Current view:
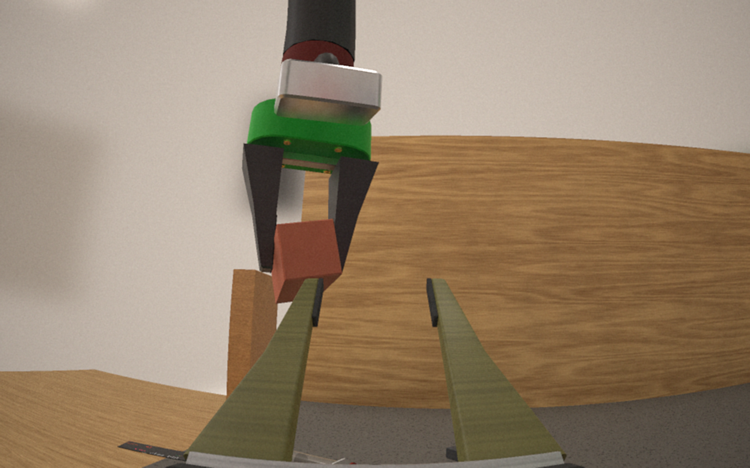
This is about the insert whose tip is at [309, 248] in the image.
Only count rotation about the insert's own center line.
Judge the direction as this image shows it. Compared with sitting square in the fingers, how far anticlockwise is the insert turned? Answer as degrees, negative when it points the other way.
11.6

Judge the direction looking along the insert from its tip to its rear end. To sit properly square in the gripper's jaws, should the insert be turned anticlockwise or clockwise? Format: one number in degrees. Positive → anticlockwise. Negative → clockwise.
-11.6

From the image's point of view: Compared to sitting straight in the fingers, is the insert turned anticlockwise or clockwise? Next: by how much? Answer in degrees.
11.6 deg anticlockwise

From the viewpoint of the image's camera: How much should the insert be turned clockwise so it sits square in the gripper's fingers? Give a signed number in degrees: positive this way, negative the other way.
11.6
